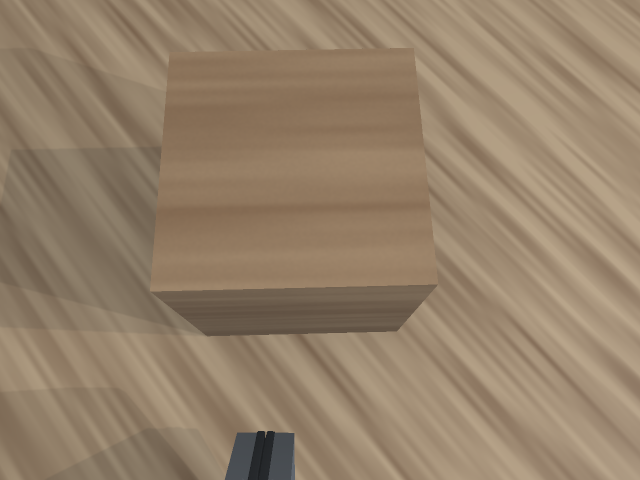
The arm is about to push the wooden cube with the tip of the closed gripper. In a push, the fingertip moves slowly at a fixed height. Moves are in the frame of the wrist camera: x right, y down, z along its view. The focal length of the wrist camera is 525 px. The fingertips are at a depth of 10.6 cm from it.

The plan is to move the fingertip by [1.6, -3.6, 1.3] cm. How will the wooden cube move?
It slides, and turns counterclockwise by about 15° (seen from above).
